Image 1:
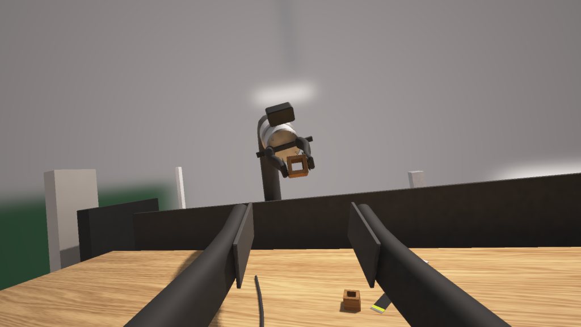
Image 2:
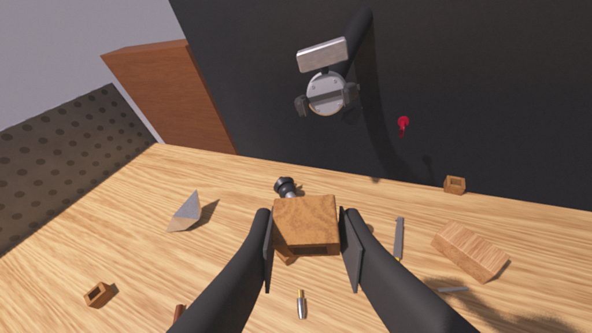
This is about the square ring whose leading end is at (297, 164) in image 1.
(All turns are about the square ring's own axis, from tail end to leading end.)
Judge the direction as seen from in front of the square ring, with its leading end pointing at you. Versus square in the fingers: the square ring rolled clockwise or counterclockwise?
clockwise

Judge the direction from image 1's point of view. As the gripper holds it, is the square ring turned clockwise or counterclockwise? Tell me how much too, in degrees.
11° clockwise

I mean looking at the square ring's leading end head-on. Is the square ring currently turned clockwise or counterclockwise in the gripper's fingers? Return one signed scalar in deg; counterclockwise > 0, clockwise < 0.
-11

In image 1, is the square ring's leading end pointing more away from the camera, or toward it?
toward
